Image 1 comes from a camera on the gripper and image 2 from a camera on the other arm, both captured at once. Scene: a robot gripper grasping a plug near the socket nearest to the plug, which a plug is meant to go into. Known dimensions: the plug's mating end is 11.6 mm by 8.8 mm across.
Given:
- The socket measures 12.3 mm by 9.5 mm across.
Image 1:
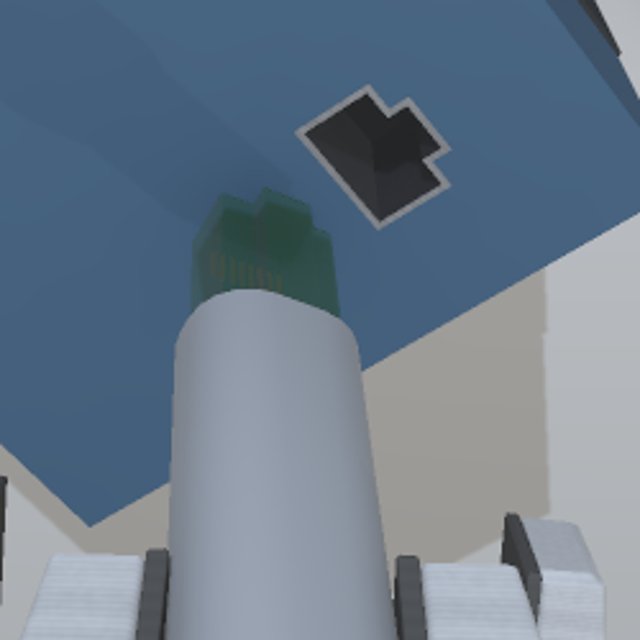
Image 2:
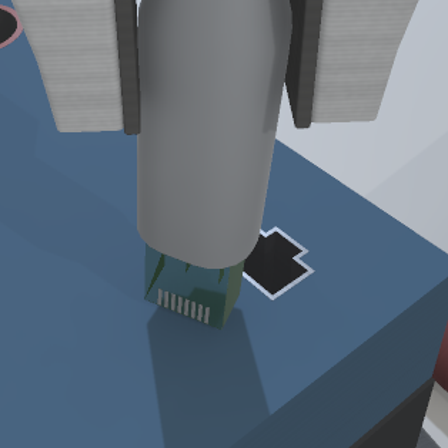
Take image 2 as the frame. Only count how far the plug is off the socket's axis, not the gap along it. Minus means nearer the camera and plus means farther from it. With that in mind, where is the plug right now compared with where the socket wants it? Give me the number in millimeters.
-9.0 mm

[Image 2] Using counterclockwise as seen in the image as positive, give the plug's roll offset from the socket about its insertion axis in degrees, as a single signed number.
26

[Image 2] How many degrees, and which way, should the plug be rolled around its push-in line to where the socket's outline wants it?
26° clockwise.

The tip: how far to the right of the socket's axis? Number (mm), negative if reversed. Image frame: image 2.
-9.7

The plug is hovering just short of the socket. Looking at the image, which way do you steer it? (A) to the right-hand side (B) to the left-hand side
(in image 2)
A

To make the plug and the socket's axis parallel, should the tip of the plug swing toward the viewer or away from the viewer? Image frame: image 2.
Toward

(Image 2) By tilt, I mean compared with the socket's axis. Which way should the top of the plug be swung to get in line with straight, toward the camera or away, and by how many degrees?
Away from the camera, 4°
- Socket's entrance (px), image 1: (373, 158)
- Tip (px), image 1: (261, 236)
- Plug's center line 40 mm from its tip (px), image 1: (279, 608)
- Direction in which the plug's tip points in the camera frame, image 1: [-0.02, -0.47, 0.88]
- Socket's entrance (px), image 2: (261, 259)
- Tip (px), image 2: (192, 298)
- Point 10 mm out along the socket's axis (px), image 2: (264, 210)
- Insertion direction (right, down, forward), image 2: [0.02, 0.77, 0.64]
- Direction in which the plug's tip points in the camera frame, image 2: [-0.04, 0.72, 0.70]
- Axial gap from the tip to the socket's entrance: 1.3 mm
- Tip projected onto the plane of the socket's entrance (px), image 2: (192, 304)
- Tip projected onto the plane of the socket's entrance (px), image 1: (261, 228)

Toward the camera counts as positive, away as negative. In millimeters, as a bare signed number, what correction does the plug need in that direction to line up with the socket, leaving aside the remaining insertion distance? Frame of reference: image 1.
7.6

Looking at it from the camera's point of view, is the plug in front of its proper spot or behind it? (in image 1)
behind
